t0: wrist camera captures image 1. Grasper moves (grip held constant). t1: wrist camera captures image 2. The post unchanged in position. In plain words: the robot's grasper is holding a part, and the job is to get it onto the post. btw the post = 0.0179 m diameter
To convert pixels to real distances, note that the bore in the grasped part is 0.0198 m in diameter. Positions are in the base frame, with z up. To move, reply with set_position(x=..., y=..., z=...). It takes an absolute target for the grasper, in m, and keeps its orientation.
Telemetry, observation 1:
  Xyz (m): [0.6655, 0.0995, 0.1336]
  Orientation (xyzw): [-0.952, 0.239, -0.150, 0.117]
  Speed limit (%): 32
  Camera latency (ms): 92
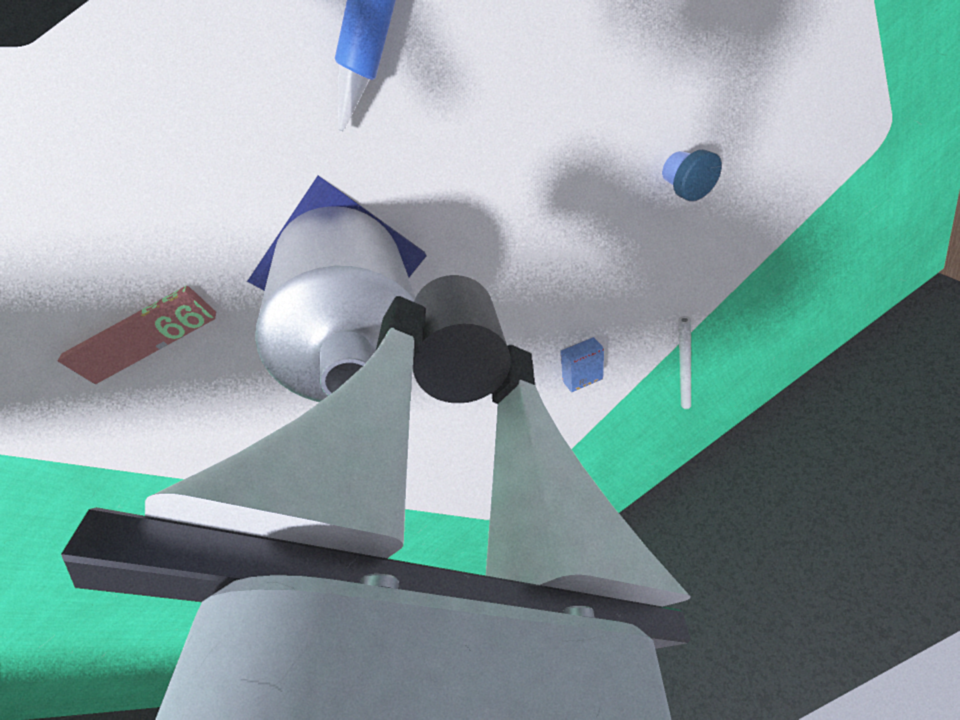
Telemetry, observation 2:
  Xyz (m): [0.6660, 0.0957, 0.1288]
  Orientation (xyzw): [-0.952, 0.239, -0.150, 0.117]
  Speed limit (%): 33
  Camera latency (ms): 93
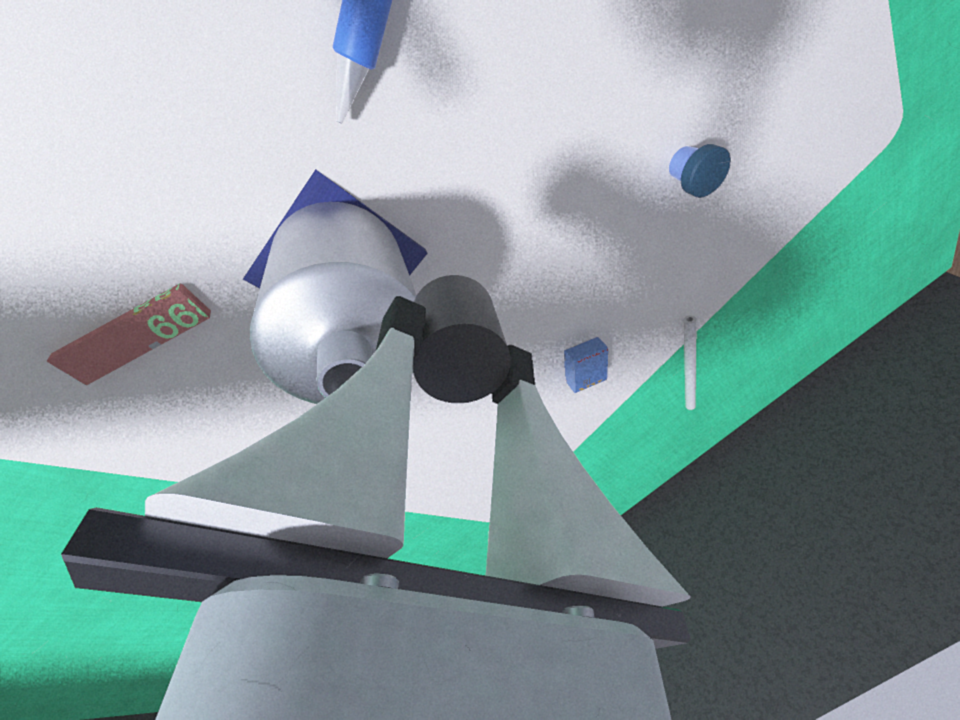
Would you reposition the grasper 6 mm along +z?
set_position(x=0.6660, y=0.0957, z=0.1348)
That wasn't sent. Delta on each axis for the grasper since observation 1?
[0.0005, -0.0038, -0.0048]
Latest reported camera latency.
93 ms
